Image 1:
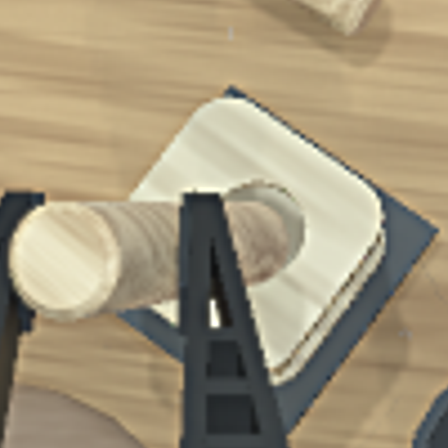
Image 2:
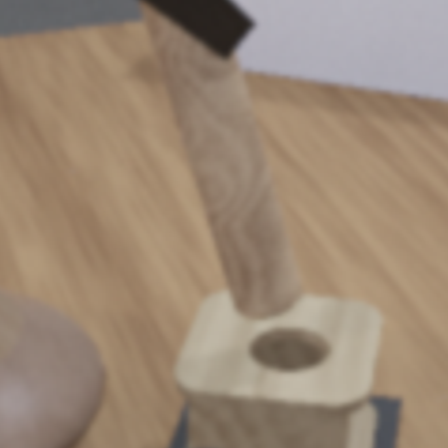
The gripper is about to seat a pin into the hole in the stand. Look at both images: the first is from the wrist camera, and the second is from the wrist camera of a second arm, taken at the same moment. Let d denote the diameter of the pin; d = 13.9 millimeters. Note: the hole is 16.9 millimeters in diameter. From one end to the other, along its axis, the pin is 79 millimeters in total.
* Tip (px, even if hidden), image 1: (250, 243)
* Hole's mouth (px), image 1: (256, 229)
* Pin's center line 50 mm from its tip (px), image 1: (145, 253)
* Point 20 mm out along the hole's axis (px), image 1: (245, 207)
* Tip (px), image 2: (270, 305)
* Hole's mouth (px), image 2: (289, 349)
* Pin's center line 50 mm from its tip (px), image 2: (197, 57)
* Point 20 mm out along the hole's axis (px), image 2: (290, 262)
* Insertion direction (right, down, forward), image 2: [0.00, 0.80, 0.60]
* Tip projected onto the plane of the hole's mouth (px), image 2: (270, 354)
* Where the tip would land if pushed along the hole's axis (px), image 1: (257, 254)

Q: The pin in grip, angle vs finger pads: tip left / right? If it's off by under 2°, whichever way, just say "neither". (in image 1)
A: Right

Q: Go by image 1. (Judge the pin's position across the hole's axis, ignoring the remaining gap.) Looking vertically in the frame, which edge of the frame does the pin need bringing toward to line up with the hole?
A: The top edge

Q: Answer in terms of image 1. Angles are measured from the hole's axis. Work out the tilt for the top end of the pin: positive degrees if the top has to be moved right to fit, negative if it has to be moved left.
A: +10.7°

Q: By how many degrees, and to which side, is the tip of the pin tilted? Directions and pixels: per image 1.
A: 10.7° to the right

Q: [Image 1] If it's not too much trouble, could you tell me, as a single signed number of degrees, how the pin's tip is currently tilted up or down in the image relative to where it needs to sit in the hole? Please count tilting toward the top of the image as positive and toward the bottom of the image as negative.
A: +11.1°

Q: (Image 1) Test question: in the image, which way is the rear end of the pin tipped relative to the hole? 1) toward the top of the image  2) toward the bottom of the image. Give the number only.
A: 2

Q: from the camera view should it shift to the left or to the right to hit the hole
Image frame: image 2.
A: to the right
